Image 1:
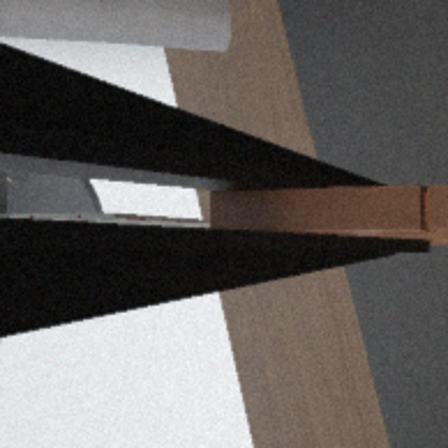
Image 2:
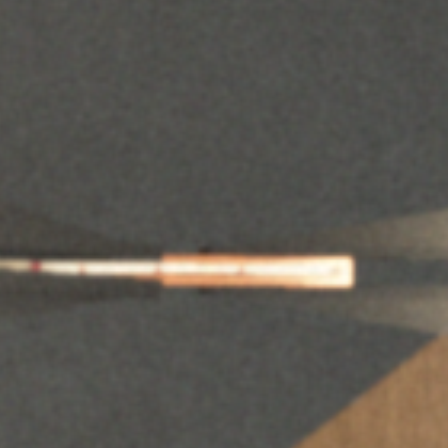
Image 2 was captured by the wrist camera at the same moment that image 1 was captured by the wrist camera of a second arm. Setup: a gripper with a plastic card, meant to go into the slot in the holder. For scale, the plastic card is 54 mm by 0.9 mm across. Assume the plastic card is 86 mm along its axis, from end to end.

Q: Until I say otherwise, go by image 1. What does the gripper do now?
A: It's lined up and straight, so push it straight in.
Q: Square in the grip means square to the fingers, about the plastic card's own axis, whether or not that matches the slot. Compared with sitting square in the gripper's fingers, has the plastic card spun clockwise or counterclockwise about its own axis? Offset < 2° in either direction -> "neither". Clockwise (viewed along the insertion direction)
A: neither
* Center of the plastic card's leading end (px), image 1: [247, 224]
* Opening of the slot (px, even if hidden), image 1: [341, 223]
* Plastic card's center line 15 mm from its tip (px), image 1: [184, 225]
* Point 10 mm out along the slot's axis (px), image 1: [295, 224]
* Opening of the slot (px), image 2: [218, 270]
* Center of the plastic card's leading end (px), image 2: [205, 270]
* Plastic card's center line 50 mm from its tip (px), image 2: [158, 269]
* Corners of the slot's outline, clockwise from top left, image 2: [93, 265], [339, 268], [339, 275], [94, 273]
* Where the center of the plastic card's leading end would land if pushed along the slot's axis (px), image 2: [218, 270]
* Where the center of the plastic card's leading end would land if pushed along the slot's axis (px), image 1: [341, 223]
